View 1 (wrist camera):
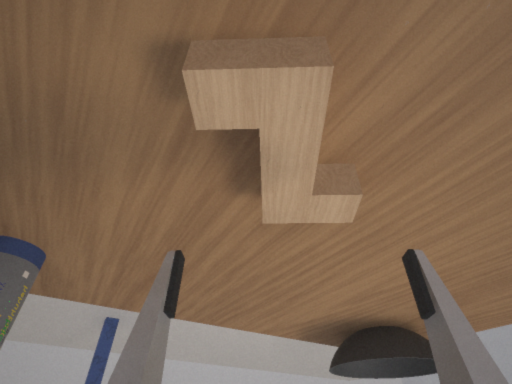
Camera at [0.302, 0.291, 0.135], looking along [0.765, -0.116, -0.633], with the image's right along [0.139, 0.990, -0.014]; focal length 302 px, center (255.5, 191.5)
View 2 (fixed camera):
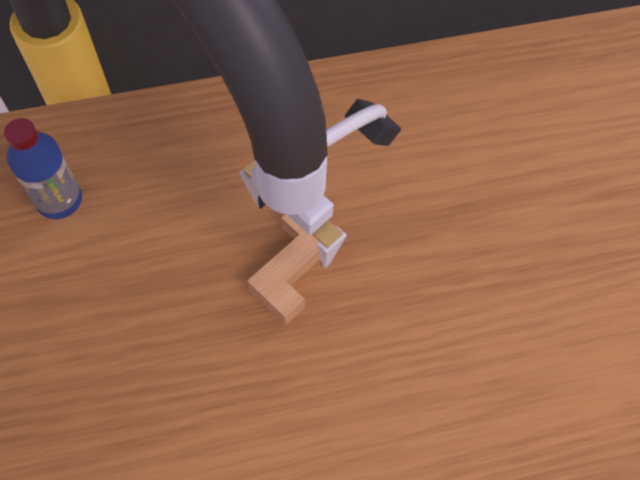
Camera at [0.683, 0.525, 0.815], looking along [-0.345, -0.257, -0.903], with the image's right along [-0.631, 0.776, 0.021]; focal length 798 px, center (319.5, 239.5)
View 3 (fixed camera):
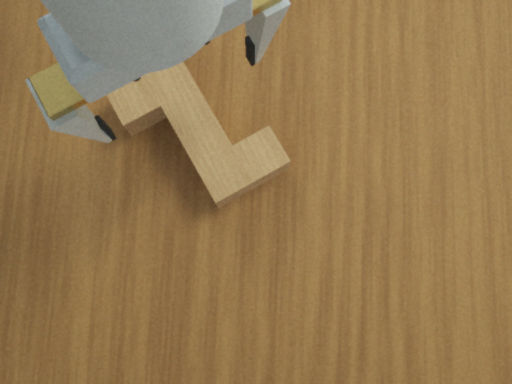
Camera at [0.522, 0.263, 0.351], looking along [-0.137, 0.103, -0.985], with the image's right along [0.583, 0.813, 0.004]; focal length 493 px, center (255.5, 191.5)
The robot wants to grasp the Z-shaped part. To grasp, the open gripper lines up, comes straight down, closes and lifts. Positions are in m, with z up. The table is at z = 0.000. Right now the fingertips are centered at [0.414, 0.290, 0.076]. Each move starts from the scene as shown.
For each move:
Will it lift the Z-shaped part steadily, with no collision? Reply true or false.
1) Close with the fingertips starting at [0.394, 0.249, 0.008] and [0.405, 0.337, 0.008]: true
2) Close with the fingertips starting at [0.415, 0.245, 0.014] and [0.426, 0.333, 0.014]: true
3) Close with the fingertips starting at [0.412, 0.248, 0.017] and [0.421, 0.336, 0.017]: true
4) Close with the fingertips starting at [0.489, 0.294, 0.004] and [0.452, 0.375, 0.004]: false
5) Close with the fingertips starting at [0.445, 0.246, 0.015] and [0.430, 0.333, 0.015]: true
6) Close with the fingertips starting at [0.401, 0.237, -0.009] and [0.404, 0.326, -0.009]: false
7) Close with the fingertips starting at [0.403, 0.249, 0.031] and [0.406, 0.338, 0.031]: false
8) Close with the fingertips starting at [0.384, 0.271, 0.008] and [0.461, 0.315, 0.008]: false
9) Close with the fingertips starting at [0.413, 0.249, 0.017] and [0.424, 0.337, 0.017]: true
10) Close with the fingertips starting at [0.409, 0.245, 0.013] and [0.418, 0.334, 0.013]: true
